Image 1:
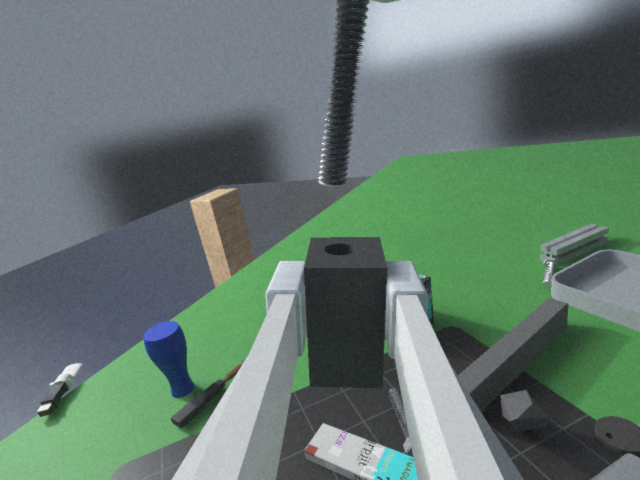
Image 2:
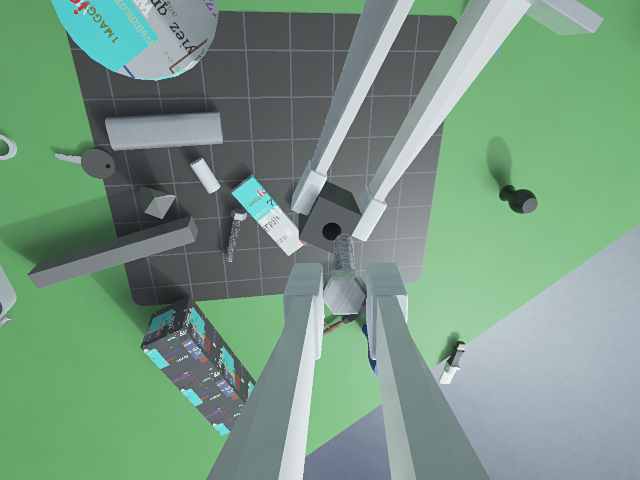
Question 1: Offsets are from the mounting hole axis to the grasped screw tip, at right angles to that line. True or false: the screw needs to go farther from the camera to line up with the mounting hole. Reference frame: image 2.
True
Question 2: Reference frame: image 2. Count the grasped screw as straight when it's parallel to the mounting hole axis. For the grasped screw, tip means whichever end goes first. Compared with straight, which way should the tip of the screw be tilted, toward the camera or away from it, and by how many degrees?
Toward the camera, 6.0°
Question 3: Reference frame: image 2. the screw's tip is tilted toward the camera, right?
no
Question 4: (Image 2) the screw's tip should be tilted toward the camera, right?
yes
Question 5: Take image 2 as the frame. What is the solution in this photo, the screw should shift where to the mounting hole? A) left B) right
A
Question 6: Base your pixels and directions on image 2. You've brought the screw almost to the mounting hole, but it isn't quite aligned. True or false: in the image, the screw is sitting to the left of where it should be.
False
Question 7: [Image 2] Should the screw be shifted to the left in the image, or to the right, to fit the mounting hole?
It should be shifted to the left.
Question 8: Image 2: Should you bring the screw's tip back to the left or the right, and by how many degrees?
The left, 4.6°
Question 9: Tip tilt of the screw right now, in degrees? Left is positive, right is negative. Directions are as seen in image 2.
-4.6°
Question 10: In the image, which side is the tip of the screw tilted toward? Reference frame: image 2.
Right
